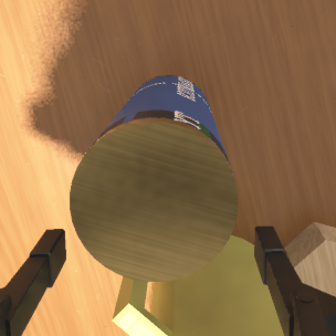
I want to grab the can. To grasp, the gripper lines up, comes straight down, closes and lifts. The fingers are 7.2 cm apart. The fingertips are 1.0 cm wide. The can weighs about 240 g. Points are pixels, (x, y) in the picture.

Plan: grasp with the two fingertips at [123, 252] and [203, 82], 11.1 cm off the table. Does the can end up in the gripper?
Yes.
